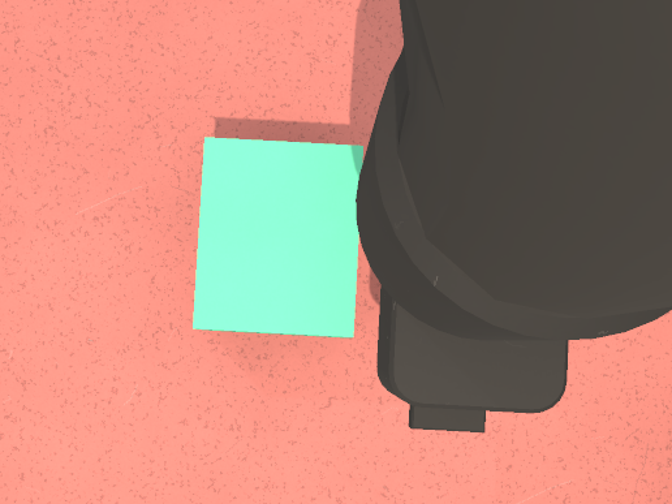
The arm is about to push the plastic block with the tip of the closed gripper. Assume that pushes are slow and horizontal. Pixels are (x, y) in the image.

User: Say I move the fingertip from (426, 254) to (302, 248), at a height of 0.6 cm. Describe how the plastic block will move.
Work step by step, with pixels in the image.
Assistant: In the image, it goes mostly left.
The center of mass is at (280, 243).
The push's line passes through the center of mass.
Pushing left, through the center of mass, slides it with almost no turn.
Answer: It slides along with almost no turn.
